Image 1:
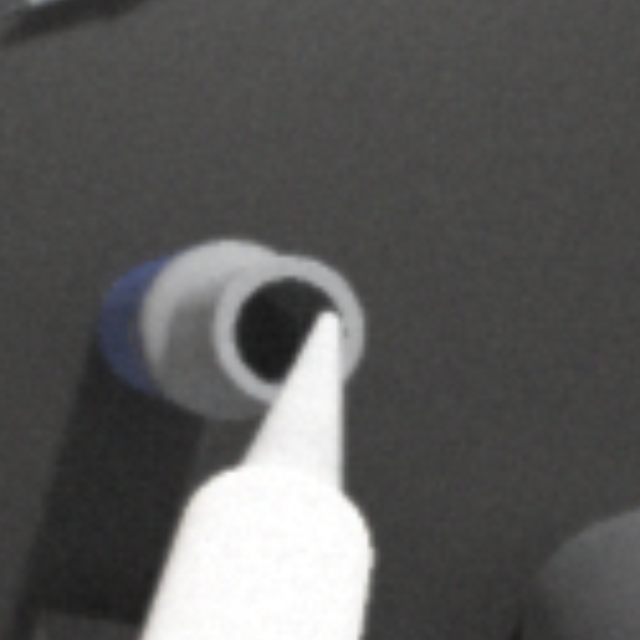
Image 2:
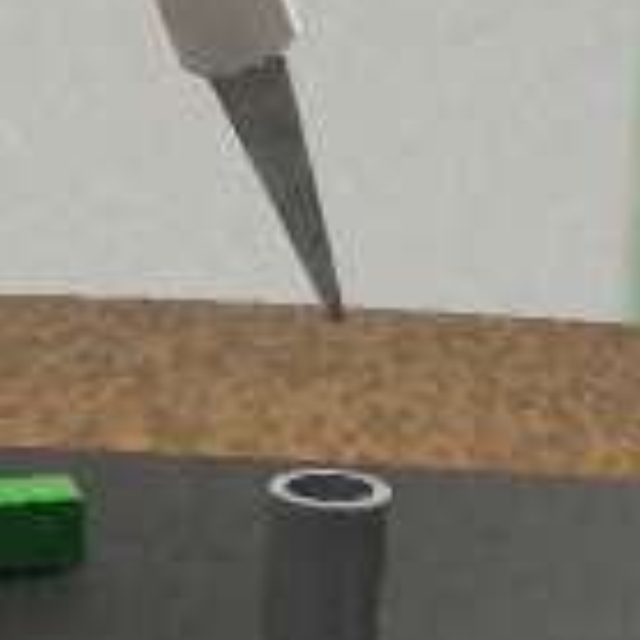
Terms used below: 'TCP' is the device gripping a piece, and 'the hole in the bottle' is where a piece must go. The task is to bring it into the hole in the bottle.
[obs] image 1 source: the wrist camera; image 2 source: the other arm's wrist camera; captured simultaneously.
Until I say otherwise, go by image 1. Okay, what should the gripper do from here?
Swing the piece's back end 16° to the right and 24° toward the top of the picture, pivoting on its tip. Move the piece 1 mm toward the bottom of the picture. Then guide it straight in.
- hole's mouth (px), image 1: [288, 332]
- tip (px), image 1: [328, 322]
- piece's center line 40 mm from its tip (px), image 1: [268, 567]
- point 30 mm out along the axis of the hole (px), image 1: [351, 335]
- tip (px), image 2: [338, 319]
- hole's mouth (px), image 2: [330, 487]
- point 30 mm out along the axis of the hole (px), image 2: [341, 242]
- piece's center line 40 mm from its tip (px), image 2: [232, 25]
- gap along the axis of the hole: 21 mm
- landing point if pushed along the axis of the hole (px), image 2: [330, 485]
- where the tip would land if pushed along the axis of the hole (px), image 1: [288, 322]
